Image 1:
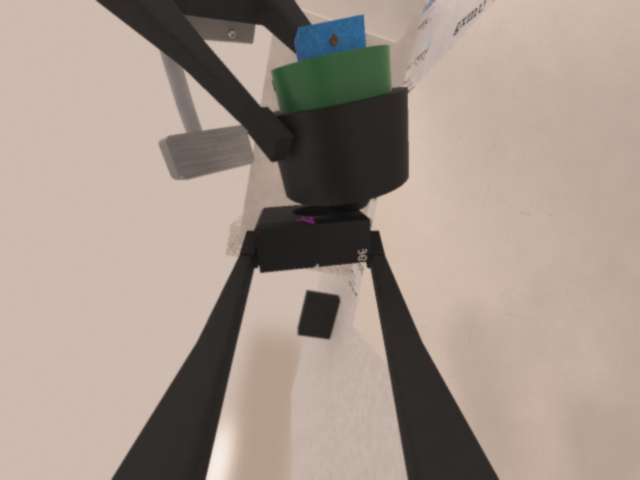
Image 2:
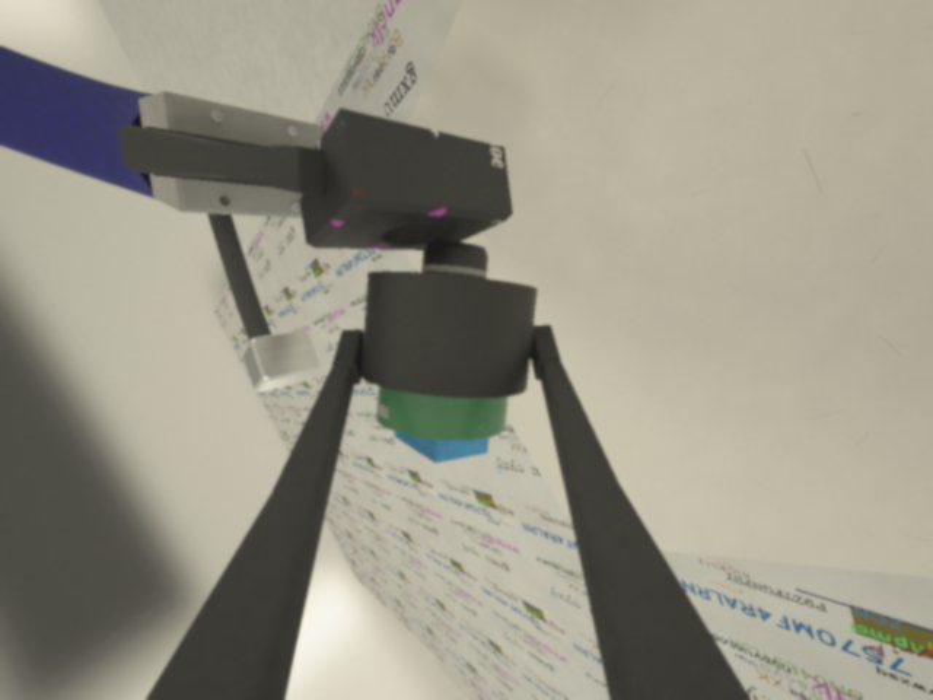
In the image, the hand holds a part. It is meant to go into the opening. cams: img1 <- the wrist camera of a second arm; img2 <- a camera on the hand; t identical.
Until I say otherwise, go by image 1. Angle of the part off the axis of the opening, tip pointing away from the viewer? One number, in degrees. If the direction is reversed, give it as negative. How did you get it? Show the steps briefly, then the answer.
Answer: If it were straight, the part would be seen about 79° from end-on
It's seen about 67° from end-on
Its rear end leans 79 - 67 = 12° toward the viewer, so its tip points away from the viewer
Answer: 12
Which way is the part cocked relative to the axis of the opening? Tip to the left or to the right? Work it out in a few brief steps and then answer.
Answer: Tip at (348, 204)
50 mm back along its center line: (332, 89)
If it were straight, that would be at (345, 90)
The difference has a component of 13.8 px to the left
At about 2.4 px/mm, that's 13.8 / 2.4 = 5.8 mm
Its rear end leans asin(5.8 / 50) = 7° that way, so its tip points to the right
Answer: Right
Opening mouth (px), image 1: (316, 210)
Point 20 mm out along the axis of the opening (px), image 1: (313, 169)
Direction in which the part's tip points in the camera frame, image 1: [0.18, 0.85, 0.49]
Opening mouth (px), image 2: (419, 235)
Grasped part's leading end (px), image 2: (456, 246)
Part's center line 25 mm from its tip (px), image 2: (450, 319)
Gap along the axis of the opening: 2.4 mm
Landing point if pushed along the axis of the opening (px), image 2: (455, 239)
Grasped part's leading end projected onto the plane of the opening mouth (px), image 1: (348, 208)
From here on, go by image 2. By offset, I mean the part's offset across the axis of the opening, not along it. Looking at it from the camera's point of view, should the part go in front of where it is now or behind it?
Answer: front
